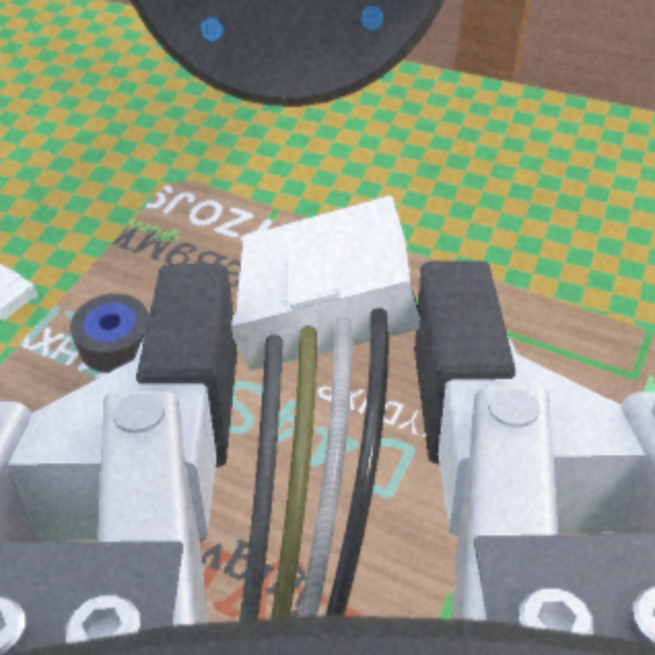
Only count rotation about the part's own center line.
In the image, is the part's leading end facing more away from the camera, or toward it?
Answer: away
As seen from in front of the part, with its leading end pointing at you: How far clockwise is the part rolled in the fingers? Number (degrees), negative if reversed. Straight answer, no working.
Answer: 17
